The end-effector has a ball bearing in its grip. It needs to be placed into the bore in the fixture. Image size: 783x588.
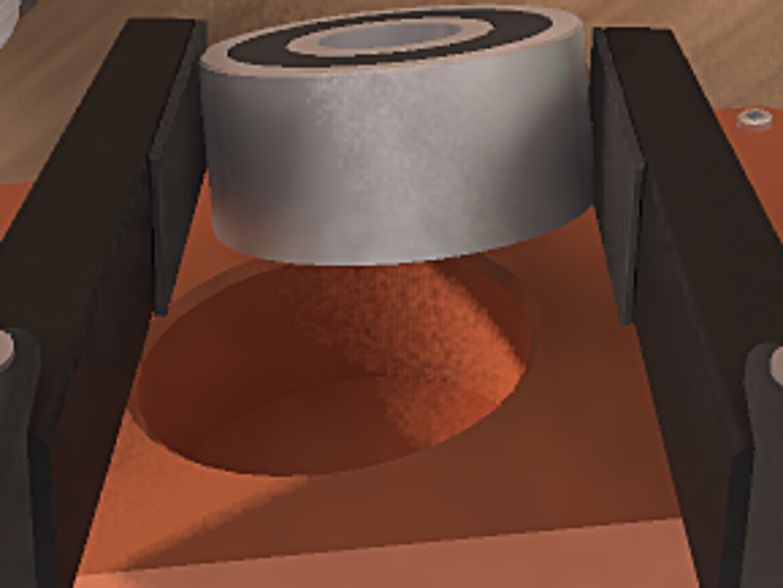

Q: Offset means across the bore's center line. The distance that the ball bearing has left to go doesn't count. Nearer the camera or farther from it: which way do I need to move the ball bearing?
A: Nearer the camera.
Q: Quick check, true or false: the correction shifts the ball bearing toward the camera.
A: True
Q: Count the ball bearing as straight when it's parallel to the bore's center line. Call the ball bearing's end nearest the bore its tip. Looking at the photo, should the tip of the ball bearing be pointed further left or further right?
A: It should be pointed further right.
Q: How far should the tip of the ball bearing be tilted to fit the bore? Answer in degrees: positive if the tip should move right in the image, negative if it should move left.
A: +2.1°
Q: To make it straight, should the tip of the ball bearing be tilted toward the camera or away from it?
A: The tip should be tilted 11.0° away from the camera.
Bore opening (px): (333, 340)
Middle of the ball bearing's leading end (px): (405, 203)
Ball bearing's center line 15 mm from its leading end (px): (391, 51)
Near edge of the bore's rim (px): (342, 462)
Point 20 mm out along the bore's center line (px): (307, 151)
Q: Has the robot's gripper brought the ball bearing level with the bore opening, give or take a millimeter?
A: No
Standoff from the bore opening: 12.0 mm
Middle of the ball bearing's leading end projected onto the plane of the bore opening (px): (419, 313)
